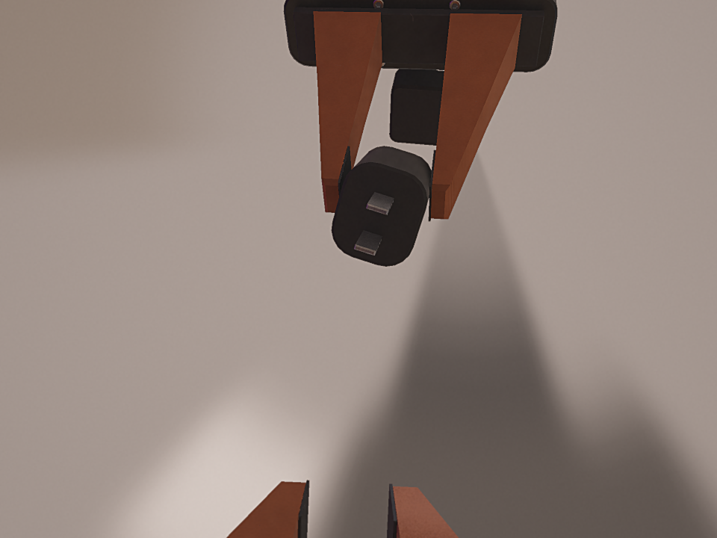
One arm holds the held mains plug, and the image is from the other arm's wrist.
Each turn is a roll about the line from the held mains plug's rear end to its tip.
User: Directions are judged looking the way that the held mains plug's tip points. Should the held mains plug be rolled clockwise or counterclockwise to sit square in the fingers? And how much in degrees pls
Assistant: 15° clockwise
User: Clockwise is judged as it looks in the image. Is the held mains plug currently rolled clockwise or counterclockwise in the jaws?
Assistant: Clockwise
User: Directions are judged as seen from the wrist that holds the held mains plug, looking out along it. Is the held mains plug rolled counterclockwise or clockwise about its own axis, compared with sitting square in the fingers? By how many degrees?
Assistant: 15° counterclockwise
